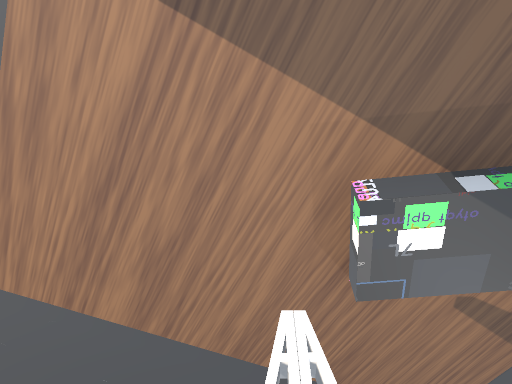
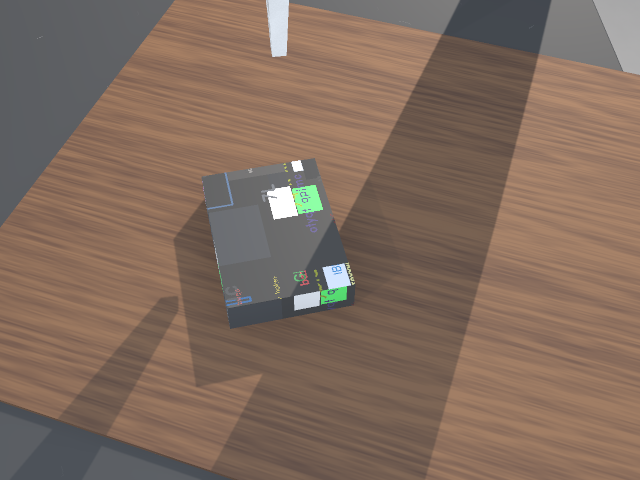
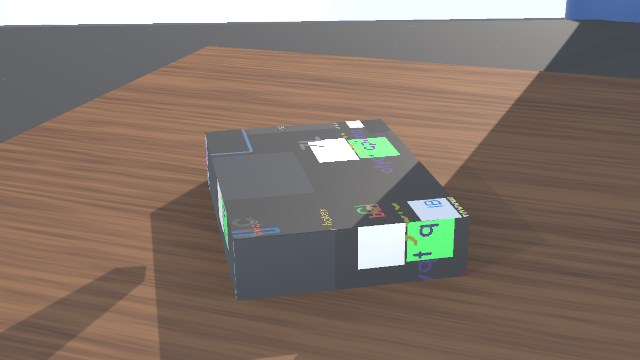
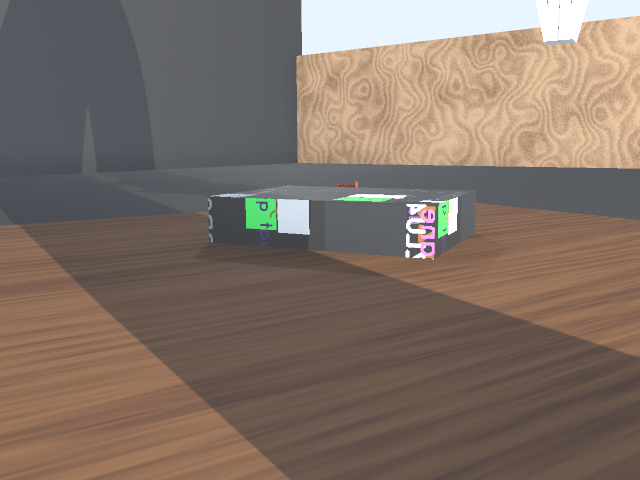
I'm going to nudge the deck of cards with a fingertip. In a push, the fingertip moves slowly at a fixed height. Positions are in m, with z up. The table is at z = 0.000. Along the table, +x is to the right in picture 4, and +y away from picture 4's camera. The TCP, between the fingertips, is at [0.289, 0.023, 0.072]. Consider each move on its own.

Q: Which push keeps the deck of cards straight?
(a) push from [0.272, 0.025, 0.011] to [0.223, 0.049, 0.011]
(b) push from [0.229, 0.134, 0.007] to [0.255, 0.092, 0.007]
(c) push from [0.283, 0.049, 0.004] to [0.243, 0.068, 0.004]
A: (c)

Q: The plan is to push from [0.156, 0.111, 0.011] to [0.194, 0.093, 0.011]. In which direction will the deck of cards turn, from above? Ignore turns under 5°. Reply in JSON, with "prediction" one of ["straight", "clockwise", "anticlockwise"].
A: {"prediction": "straight"}

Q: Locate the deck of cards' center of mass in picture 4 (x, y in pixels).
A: [346, 215]

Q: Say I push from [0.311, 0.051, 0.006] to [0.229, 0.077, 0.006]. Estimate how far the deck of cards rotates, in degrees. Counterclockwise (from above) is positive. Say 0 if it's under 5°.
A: 0

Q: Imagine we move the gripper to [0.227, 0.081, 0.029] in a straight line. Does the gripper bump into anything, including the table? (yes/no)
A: no

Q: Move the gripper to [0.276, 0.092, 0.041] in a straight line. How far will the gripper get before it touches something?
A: All the way

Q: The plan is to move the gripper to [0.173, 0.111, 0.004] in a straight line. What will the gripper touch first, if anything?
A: The deck of cards
